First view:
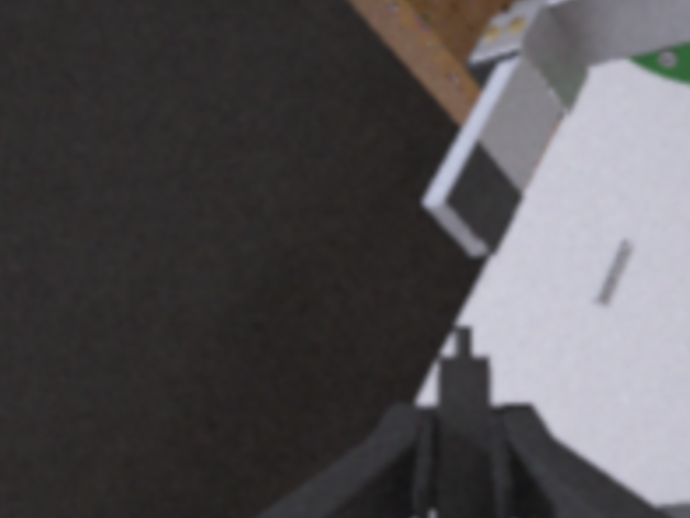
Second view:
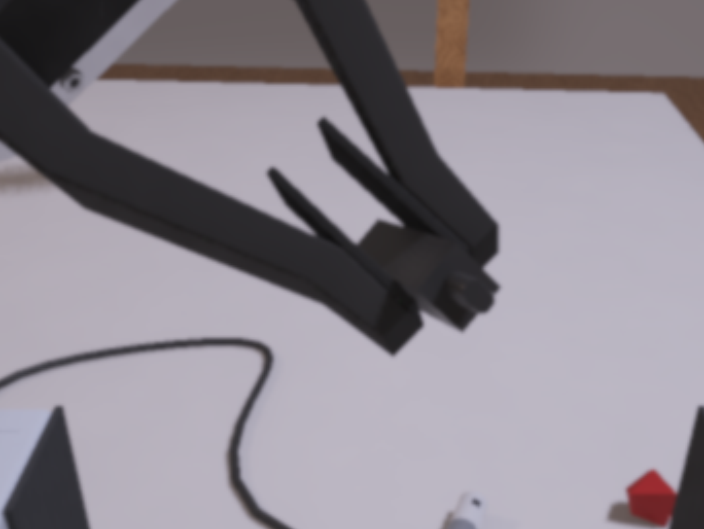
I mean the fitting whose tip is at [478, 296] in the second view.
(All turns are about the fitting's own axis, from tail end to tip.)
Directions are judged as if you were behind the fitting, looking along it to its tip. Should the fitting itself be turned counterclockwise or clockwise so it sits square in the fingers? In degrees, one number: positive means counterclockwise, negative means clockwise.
5
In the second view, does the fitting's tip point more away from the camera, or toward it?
Toward
